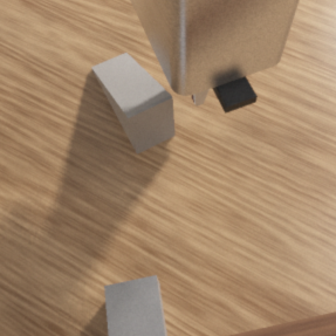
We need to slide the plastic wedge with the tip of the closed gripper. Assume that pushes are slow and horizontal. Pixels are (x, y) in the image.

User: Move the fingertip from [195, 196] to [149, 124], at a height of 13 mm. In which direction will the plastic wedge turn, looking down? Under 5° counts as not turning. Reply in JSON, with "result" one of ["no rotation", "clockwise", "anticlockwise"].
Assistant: {"result": "no rotation"}
